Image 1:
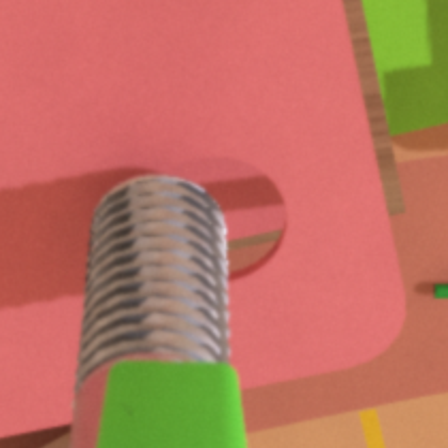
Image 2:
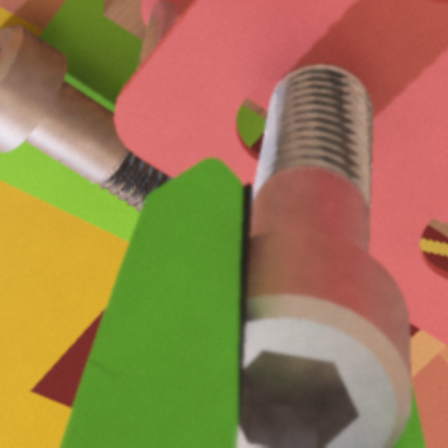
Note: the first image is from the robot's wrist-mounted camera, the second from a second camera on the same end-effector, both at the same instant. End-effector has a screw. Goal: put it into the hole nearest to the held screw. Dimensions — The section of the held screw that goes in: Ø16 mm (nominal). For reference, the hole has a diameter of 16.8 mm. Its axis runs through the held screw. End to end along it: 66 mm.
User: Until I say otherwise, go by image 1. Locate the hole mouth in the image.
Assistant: (213,221)
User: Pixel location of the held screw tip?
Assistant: (158,226)
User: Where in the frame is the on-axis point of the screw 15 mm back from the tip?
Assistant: (155,309)
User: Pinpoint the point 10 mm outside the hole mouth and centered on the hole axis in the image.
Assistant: (215,266)
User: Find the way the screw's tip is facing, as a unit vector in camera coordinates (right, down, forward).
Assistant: [0.05, -0.61, 0.79]
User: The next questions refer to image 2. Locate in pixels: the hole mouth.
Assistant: (289,126)
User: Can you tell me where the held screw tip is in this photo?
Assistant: (321,107)
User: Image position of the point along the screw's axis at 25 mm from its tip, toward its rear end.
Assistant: (312,193)
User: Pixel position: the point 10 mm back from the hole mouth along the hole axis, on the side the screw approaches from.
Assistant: (289,163)
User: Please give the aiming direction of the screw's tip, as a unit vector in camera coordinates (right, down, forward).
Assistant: [0.12, -0.42, 0.90]
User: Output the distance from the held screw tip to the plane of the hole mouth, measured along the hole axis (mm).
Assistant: 1.0
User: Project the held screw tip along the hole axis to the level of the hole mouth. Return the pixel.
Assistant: (321,104)
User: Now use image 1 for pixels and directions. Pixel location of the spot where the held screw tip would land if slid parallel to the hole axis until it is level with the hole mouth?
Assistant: (158,221)
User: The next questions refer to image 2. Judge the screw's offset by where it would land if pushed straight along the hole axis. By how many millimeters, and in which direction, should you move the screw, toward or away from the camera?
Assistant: 4.0 mm away from the camera
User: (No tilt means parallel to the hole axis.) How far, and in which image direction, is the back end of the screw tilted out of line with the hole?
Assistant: 4° to the left
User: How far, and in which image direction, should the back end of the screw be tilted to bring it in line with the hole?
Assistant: 4° to the right
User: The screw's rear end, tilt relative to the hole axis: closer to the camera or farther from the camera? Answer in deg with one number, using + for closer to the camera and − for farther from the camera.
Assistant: 6
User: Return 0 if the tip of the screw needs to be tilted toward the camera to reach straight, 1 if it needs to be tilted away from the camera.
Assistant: 0
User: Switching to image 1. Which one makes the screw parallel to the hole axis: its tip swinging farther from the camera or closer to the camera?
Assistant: Farther
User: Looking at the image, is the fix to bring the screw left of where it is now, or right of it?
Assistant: The fix is to bring it right.
